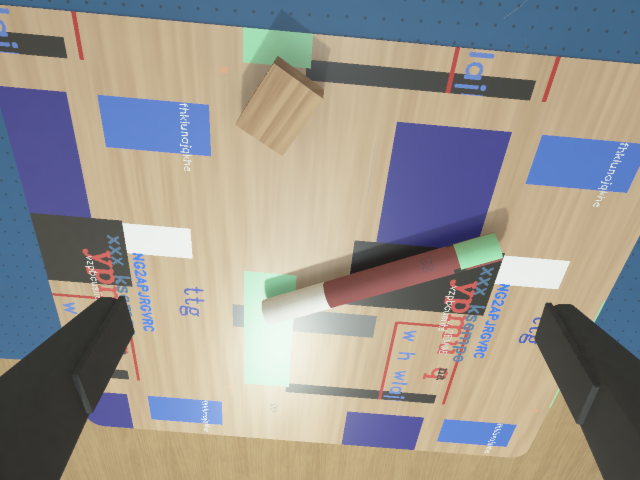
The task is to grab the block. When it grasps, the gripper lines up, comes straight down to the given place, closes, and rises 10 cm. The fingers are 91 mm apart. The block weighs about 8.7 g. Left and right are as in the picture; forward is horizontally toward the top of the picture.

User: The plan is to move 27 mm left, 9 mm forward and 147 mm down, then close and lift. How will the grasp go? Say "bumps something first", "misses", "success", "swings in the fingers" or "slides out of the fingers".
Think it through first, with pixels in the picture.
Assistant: Open fingertips: [183, 93] and [374, 94]
Their height above the table: 4 mm
Way in: clear.
The fingers overlap it by 13 mm from their tips.
Width at the pads: 35 mm
Once gripped, the pads press on it about 5° from head-on.
Weight: about 8.7 g
Center of mass: [280, 106], 6 mm horizontally from the middle of where it's gripped
The pads can hold that.
Answer: success
